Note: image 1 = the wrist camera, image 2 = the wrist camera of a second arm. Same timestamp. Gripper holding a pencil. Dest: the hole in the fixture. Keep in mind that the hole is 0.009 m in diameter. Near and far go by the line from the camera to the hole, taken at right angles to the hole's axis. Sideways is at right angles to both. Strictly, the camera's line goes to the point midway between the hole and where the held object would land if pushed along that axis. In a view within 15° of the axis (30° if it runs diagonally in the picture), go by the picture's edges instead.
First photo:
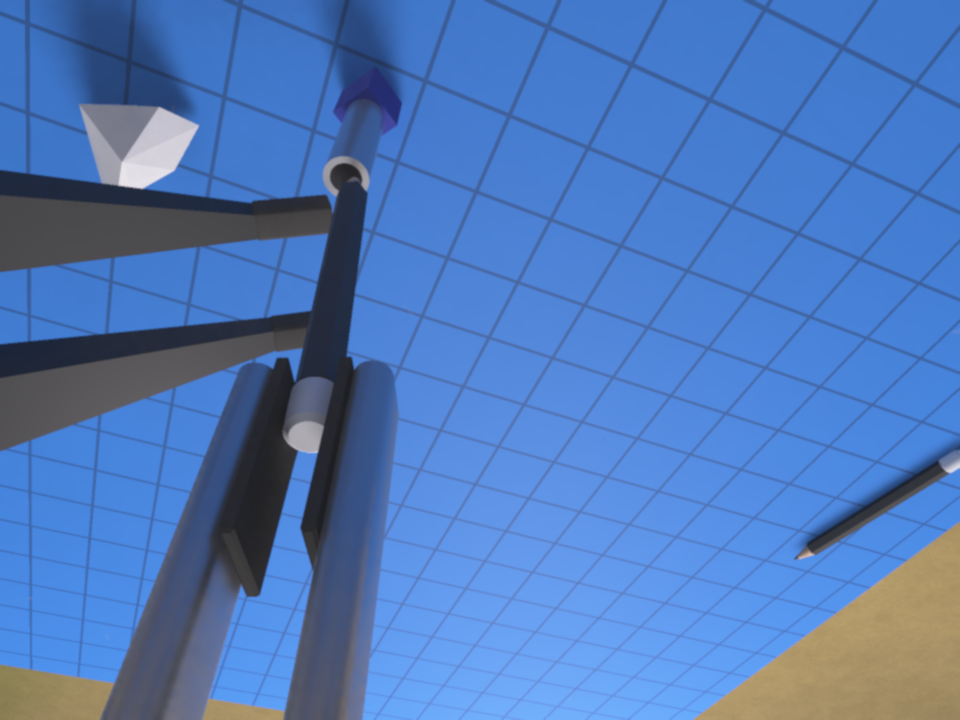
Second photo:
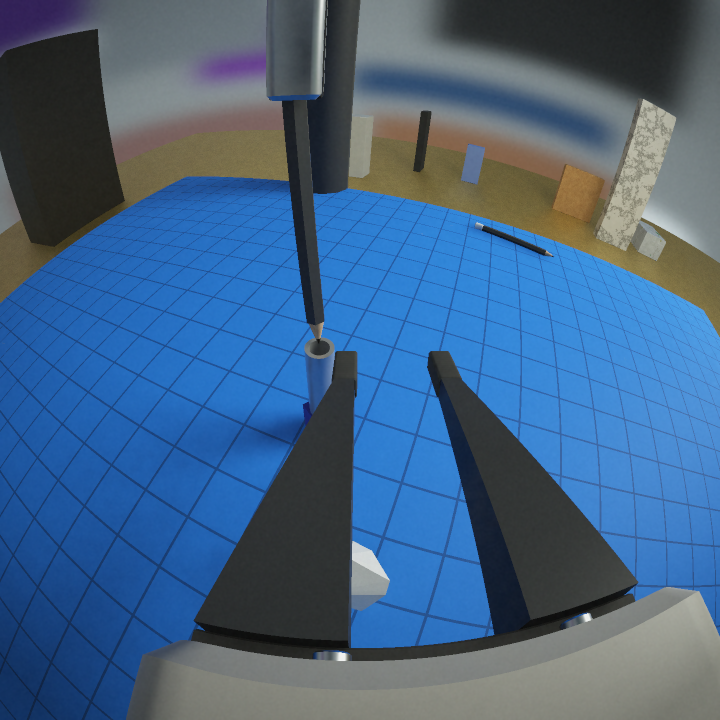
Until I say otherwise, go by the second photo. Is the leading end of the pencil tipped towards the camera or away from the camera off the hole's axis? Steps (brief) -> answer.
Leading end at (318, 342)
50 mm back along its center line: (305, 231)
If it were straight, that would be at (315, 235)
The difference has a component of 5.0 px away from the camera
At about 1.28 px/mm, that's 5.0 / 1.28 = 3.9 mm
Its rear end leans asin(3.9 / 50) = 4° that way, so its leading end points towards the camera
Answer: Towards

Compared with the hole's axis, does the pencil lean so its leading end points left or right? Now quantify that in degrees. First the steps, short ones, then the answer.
Leading end at (318, 342)
50 mm back along its center line: (305, 231)
If it were straight, that would be at (315, 235)
The difference has a component of 10.3 px left
At about 2.97 px/mm, that's 10.3 / 2.97 = 3.5 mm
Its rear end leans asin(3.5 / 50) = 4° that way, so its leading end points right
Answer: Right, 4°

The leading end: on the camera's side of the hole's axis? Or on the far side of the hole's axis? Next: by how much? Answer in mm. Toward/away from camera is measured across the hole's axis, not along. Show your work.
The second photo: leading end at (318, 342), hole at (319, 347)
The first photo: leading end at (355, 177), hole at (346, 178)
Let g be the gap along the axis, d the offset away from the second photo's camera, and s the offset to the right in the second photo
s ≈ -0.2 mm
In the second photo it looks 2.0 mm out along the axis: 0.71 g + 0.71 d = 2.0
In the first photo it looks 2.3 mm across the axis (right is positive): 0.89 d + 0.45 s = 2.3
Solving: g = 0.1 mm, d = 2.7 mm
Answer: Far side, 2.7 mm

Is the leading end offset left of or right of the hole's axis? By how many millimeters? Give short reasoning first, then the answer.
Leading end at (318, 342), hole at (319, 347)
Gap along the axis ≈ 0.2 mm
Pushed straight in, it lands at (318, 343)
Its miss has a component of 0.6 px left
Scale that way ≈ 2.37 px/mm
Offset = 0.6 / 2.37 = 0.3 mm
Answer: Left, 0.3 mm

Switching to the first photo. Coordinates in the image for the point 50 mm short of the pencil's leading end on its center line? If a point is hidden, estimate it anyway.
(340, 260)

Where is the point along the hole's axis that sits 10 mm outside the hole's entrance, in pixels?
(340, 194)

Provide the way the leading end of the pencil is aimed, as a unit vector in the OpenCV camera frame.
[-0.08, -0.58, 0.81]

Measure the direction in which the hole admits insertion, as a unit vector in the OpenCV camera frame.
[-0.01, -0.64, 0.77]

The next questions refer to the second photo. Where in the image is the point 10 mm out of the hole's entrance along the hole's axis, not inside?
(318, 329)

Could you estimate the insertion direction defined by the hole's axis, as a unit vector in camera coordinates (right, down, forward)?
[-0.06, 0.68, 0.73]

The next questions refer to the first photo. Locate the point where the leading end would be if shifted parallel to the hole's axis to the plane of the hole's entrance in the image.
(355, 177)

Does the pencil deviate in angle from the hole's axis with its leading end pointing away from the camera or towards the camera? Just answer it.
Away
